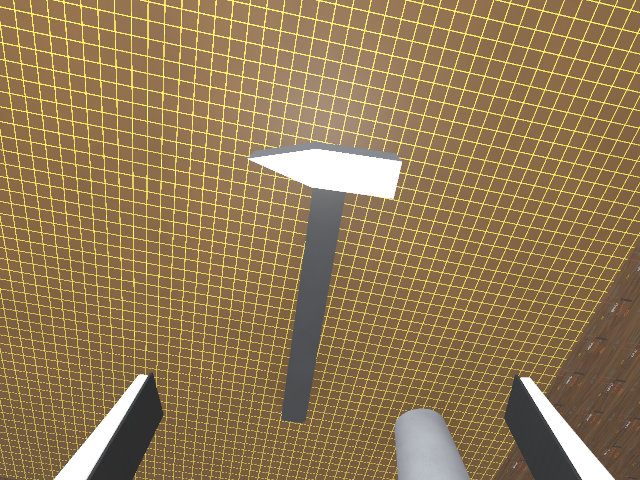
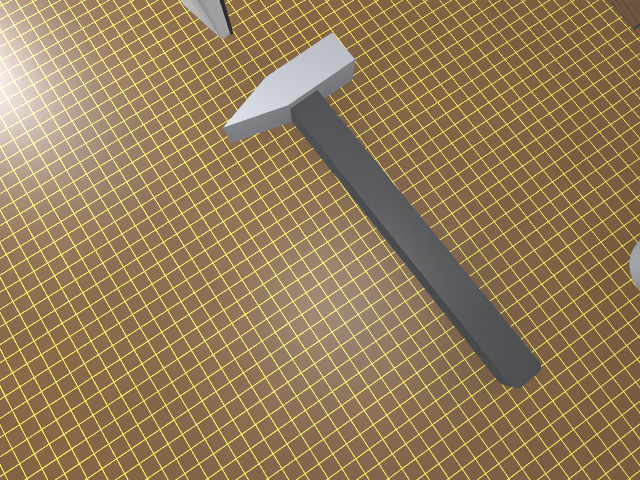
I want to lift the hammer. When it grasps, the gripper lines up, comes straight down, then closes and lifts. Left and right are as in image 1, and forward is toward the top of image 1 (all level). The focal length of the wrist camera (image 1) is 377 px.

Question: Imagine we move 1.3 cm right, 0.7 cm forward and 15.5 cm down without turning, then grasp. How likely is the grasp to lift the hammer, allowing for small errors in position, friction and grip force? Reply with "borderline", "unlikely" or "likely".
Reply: borderline

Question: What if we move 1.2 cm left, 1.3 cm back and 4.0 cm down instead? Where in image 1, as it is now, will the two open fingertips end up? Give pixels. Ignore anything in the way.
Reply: (175, 339) and (428, 340)
